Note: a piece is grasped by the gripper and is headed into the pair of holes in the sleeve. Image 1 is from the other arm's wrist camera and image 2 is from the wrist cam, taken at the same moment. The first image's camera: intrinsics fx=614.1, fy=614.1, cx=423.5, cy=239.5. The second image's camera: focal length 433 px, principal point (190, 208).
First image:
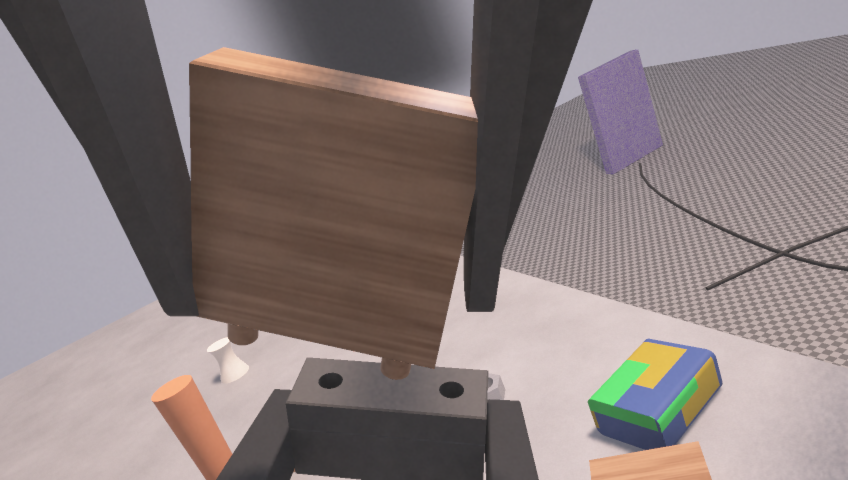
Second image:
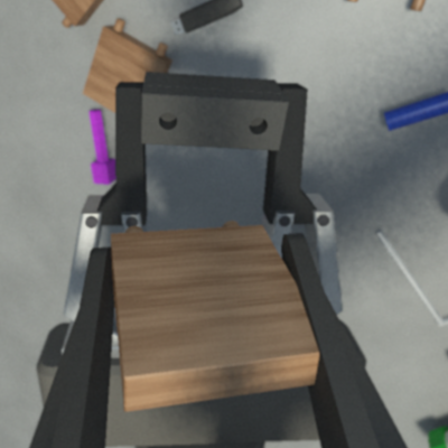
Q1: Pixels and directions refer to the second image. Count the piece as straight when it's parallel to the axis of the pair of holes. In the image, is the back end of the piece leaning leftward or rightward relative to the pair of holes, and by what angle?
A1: Rightward, 10°
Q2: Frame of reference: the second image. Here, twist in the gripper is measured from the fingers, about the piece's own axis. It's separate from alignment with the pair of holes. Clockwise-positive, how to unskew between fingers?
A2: -9°
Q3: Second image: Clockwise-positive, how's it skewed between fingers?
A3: +9°
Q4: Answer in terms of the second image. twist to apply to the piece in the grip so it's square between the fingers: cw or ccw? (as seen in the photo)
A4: ccw
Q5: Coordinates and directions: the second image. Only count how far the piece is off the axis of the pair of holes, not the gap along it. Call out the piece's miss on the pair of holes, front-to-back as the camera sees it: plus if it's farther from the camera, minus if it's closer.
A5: +22 mm
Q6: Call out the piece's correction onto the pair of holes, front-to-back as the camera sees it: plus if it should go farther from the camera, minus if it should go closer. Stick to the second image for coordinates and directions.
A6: -22 mm
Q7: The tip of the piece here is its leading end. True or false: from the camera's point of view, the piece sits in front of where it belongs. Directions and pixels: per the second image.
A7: False
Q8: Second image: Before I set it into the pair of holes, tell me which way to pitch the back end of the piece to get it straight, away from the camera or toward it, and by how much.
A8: Toward the camera by 2°
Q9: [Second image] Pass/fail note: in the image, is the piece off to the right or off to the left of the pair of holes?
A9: Off to the left
